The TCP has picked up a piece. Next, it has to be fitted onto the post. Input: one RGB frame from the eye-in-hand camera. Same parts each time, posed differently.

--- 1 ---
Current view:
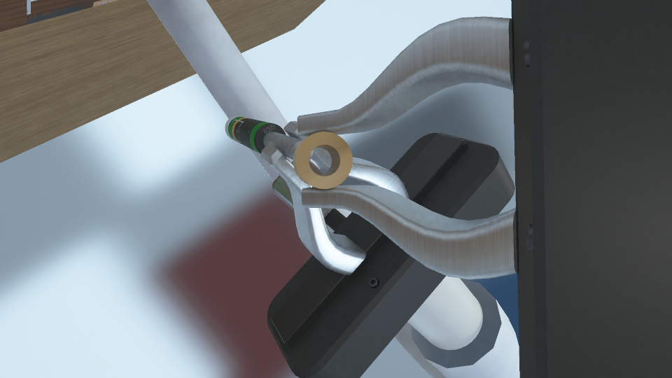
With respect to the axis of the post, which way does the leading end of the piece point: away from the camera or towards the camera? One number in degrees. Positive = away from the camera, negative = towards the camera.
19
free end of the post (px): (304, 152)
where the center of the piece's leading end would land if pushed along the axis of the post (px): (308, 157)
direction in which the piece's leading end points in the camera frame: [-0.16, -0.05, 0.98]
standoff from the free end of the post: 8.8 mm

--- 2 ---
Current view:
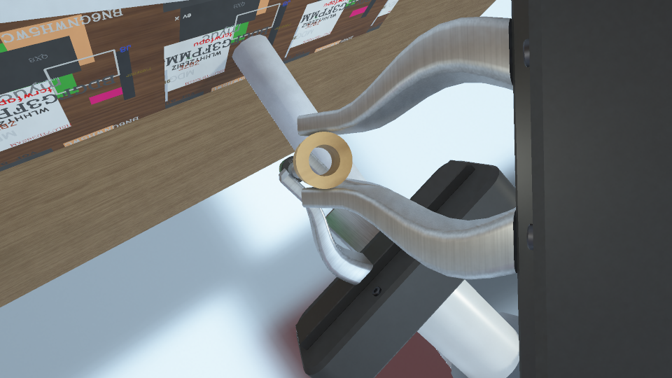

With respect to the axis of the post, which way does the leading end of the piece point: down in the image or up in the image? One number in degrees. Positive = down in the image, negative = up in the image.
0
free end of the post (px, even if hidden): (301, 169)
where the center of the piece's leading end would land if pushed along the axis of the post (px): (307, 162)
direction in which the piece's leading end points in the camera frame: [-0.16, -0.05, 0.98]

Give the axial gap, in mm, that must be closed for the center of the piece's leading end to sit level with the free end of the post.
Can't tell exactly when looking along the axis: probably 35 to 53 mm. A side view would settle it.

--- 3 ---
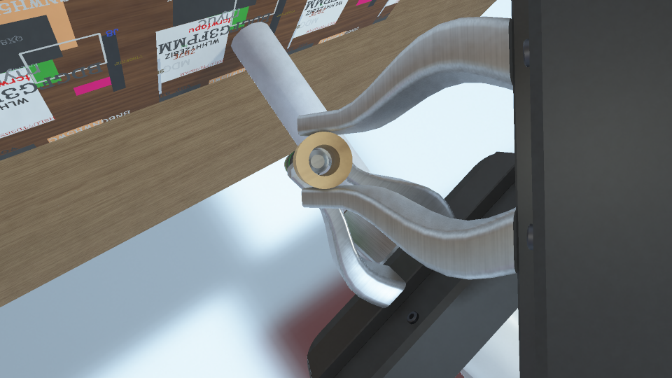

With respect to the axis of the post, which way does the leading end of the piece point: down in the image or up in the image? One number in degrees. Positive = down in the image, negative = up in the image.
0
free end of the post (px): (317, 161)
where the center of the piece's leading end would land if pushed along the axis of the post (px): (317, 161)
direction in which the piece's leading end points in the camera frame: [-0.16, -0.05, 0.98]

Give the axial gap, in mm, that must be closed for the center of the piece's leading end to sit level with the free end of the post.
Can't tell exactly when looking along the axis: probably 0 to 9 mm. A side view would settle it.

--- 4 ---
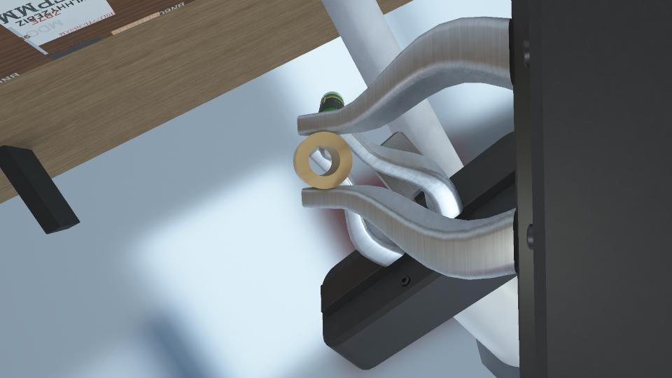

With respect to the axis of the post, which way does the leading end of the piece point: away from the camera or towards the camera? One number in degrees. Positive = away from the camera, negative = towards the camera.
19
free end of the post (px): (330, 151)
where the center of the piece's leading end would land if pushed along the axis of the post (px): (319, 150)
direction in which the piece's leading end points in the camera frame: [-0.16, -0.05, 0.98]
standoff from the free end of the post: 14.2 mm

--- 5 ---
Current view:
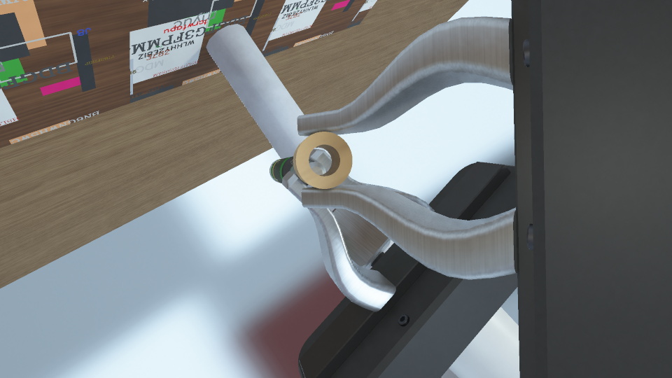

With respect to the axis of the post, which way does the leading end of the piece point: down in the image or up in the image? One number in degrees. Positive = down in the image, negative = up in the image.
0
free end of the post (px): (316, 173)
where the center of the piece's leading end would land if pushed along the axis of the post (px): (315, 161)
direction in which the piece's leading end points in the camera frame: [-0.16, -0.05, 0.98]

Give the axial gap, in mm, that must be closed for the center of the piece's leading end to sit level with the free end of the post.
Can't tell exactly when looking along the axis: probably 0 to 15 mm. A side view would settle it.

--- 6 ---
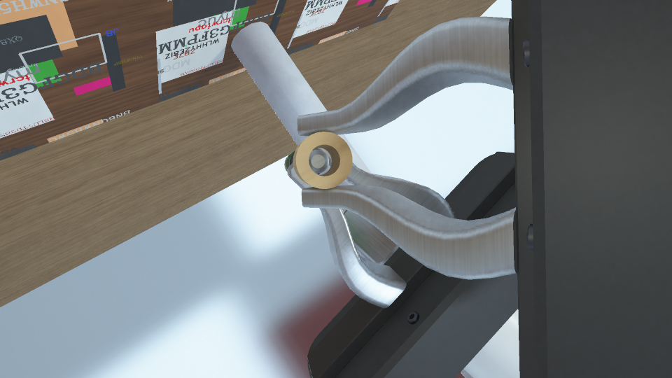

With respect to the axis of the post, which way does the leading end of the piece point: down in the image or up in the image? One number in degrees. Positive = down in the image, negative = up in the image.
0
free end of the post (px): (318, 161)
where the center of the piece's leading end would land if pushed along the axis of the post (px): (318, 161)
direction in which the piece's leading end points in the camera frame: [-0.16, -0.05, 0.98]

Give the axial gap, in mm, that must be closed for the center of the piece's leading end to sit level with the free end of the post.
Can't tell exactly when looking along the axis: probably 0 to 9 mm. A side view would settle it.

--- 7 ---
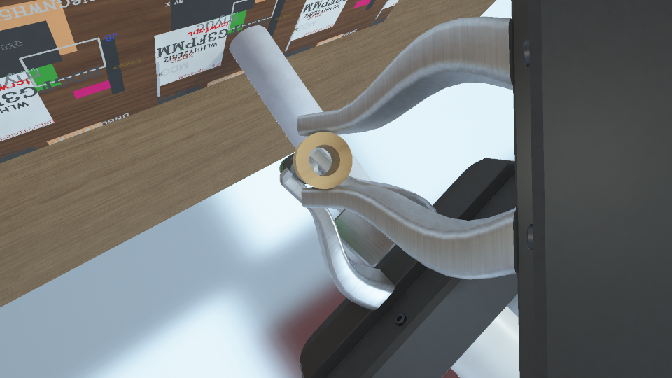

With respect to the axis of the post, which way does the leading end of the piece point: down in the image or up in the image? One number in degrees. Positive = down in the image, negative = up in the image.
0
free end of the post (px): (307, 169)
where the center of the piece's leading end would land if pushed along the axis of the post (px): (316, 161)
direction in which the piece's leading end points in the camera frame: [-0.16, -0.05, 0.98]

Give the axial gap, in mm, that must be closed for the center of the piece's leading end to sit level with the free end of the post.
Can't tell exactly when looking along the axis: probably 0 to 15 mm. A side view would settle it.

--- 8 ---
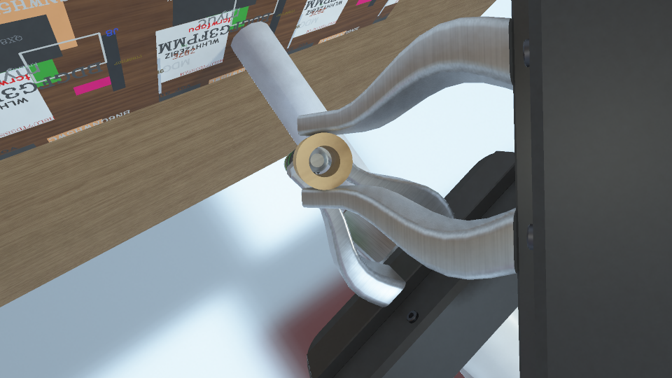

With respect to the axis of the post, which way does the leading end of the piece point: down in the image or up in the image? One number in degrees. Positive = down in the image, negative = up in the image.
-2
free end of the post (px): (317, 160)
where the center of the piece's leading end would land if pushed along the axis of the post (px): (317, 160)
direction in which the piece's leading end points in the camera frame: [-0.17, -0.09, 0.98]

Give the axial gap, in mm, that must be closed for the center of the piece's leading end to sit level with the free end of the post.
Can't tell exactly when looking along the axis: probably 0 to 9 mm. A side view would settle it.
